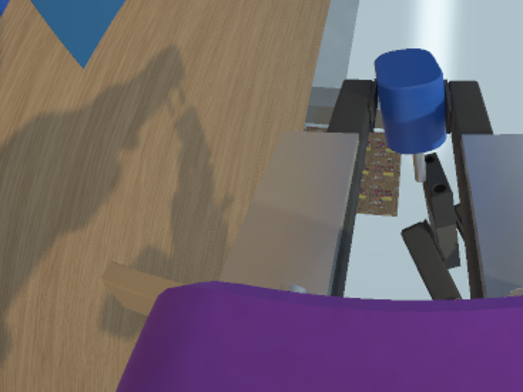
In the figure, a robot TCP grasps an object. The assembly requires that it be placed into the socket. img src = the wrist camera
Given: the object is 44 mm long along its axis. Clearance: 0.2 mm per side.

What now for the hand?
Swing the object's back end 3.6° to the left, pivoting on its tip. Shift the object 6.4 mm to the right and 0.9 mm toward the viewer. Then slide it straight in.
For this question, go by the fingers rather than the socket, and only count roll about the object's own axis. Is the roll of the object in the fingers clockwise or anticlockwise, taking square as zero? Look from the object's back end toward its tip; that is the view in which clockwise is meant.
Anticlockwise
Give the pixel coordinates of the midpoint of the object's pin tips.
(416, 164)
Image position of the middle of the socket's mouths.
(434, 172)
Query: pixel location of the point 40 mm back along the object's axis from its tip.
(407, 76)
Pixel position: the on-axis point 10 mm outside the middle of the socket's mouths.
(431, 154)
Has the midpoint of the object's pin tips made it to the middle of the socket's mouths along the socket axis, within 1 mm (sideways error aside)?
No
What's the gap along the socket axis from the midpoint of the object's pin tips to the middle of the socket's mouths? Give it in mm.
5.0 mm
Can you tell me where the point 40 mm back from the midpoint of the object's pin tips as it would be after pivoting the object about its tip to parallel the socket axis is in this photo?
(400, 77)
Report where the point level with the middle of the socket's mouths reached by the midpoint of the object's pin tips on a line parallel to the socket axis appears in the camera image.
(418, 174)
